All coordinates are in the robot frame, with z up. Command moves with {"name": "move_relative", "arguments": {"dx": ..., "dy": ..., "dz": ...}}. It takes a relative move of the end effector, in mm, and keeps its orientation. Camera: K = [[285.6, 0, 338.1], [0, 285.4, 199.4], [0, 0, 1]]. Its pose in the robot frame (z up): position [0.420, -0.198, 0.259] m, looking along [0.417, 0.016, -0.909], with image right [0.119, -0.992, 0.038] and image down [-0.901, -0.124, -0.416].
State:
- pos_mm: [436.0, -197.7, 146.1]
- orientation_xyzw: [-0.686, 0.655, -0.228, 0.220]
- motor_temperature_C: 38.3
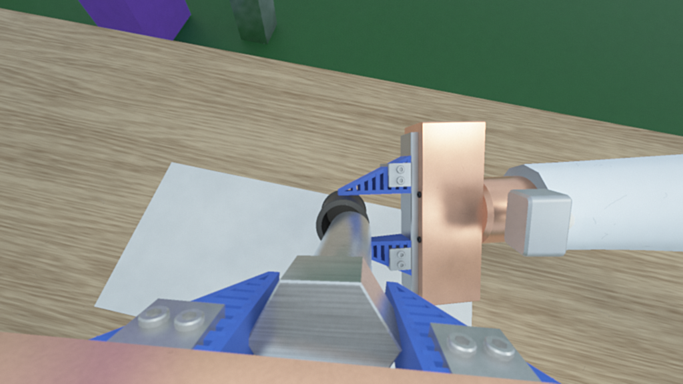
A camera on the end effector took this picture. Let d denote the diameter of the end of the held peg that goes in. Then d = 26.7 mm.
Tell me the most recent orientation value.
[-0.686, 0.655, -0.228, 0.220]
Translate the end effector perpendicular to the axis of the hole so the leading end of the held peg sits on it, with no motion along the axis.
{"name": "move_relative", "arguments": {"dx": 1.0, "dy": 5.3, "dz": 0.6}}
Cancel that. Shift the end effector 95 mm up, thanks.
{"name": "move_relative", "arguments": {"dx": 0.0, "dy": 0.0, "dz": 95.0}}
